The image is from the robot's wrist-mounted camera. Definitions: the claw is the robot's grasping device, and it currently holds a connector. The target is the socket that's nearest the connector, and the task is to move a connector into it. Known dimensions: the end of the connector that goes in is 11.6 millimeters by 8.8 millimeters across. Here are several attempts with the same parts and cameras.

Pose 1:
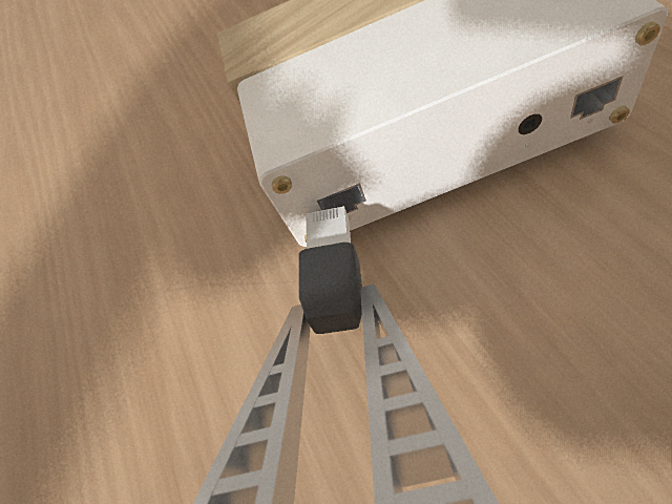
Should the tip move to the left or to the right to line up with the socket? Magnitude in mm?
right, 5.6 mm
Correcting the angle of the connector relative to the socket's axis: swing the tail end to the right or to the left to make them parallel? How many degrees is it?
right, 12°
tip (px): (327, 216)
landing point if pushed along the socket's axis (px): (324, 207)

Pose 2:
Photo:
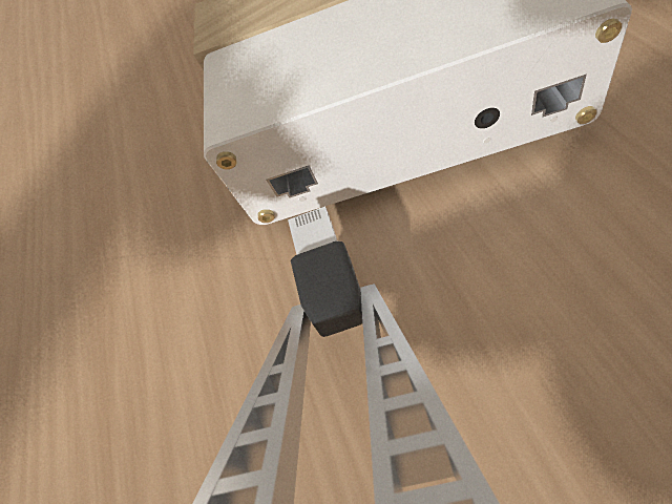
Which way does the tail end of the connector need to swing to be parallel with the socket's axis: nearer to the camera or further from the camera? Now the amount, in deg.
further, 1°
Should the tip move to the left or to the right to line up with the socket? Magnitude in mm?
left, 3.3 mm
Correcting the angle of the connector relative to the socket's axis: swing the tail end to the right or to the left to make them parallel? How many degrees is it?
left, 5°
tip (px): (309, 218)
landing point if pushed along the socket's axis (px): (304, 189)

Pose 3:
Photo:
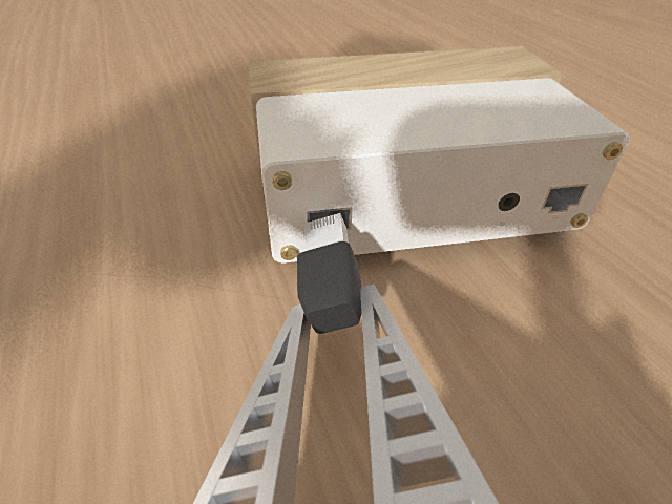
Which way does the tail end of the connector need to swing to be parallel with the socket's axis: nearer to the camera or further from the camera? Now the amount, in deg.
nearer, 2°
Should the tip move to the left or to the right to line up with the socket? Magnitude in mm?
right, 1.6 mm
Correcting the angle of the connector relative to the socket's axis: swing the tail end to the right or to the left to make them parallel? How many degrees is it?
right, 6°
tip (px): (325, 225)
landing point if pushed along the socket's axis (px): (324, 222)

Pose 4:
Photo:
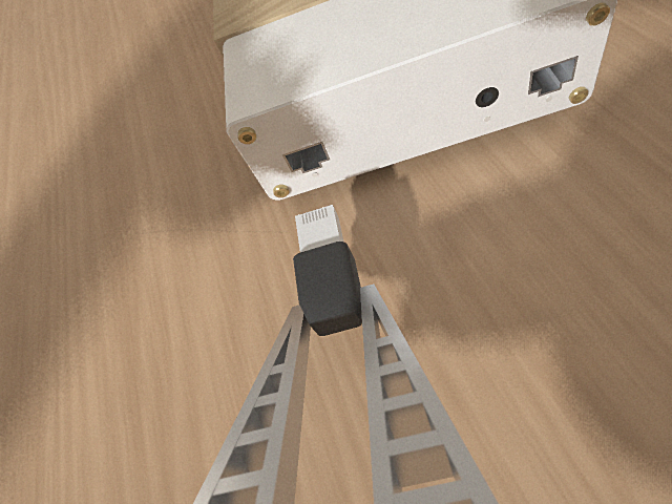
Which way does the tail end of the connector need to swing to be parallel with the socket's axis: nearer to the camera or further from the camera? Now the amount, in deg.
0°
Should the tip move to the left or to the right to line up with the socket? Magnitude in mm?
0.0 mm
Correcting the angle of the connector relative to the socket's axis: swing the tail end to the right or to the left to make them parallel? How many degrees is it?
0°
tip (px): (317, 216)
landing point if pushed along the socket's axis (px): (306, 157)
